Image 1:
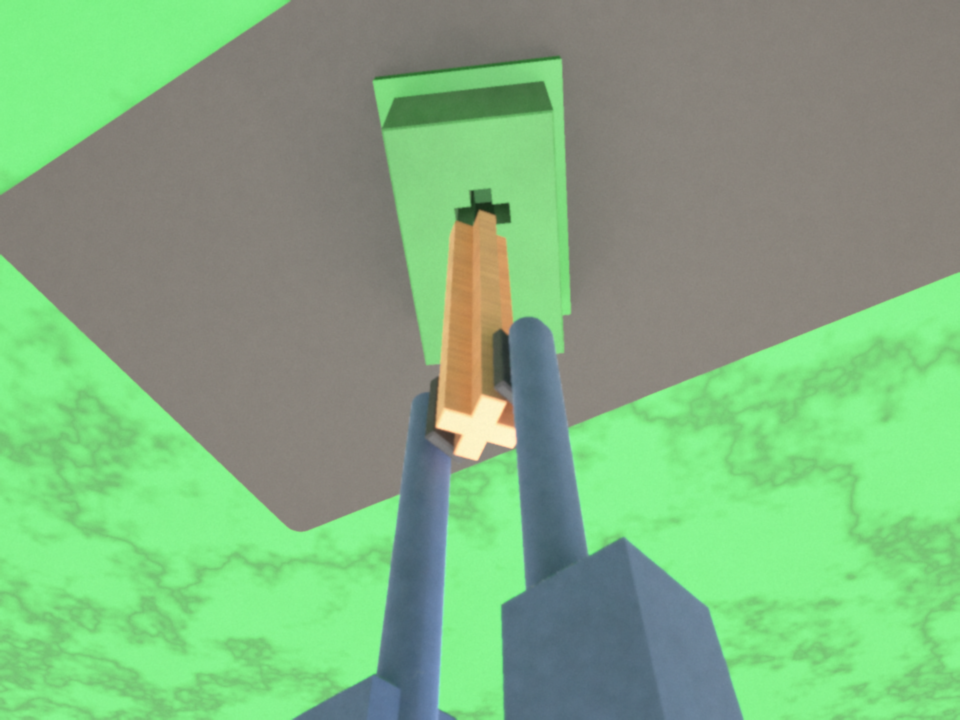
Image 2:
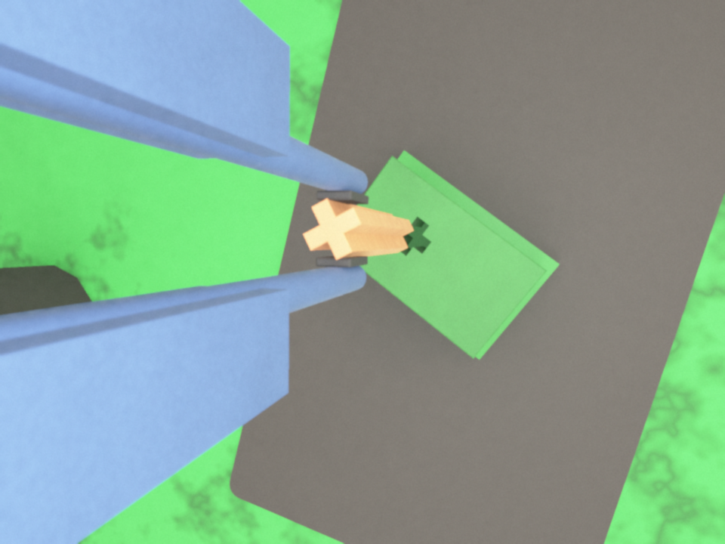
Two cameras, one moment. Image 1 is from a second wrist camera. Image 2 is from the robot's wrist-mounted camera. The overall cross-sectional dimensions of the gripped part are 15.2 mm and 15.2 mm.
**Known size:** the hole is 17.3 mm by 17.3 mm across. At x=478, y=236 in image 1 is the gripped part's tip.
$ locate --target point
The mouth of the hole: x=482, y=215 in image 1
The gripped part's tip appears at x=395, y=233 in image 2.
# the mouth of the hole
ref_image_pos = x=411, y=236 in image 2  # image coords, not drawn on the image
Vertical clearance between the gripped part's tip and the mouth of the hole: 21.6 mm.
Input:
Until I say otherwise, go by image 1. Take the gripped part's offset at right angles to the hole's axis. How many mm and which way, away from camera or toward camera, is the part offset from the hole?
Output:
3.0 mm toward the camera.
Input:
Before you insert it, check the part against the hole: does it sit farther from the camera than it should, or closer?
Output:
Closer
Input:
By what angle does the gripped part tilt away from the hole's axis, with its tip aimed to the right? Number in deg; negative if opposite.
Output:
0
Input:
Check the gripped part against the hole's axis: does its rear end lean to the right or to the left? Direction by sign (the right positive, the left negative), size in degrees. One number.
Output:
0
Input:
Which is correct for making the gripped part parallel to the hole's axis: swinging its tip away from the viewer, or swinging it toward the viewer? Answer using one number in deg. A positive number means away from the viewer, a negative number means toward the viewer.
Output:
0
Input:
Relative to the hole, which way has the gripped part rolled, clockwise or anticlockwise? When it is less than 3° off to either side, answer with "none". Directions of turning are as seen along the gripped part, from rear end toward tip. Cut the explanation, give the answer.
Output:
clockwise
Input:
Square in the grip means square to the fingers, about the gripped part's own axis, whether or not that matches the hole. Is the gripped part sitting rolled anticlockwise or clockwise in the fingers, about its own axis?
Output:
anticlockwise
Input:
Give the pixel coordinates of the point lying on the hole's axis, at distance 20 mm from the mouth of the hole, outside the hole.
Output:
x=483, y=243
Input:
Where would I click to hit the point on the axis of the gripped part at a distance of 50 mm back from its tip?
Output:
x=478, y=332
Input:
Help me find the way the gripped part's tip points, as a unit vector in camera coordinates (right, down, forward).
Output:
[-0.01, -0.58, 0.82]
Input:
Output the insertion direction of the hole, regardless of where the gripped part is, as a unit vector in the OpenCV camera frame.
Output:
[0.00, -0.58, 0.82]
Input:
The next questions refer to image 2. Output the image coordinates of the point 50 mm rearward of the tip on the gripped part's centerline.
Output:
x=364, y=231
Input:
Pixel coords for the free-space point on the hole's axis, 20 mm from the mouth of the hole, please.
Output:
x=403, y=235
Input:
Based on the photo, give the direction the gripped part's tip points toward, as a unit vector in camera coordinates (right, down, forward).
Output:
[0.26, -0.06, 0.96]
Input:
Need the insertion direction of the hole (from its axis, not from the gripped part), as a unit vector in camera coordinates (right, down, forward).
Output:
[0.27, -0.06, 0.96]
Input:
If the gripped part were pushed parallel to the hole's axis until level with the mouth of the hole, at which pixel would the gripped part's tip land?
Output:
x=404, y=234
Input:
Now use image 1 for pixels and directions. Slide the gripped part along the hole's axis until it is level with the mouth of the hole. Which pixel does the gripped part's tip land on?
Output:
x=478, y=206
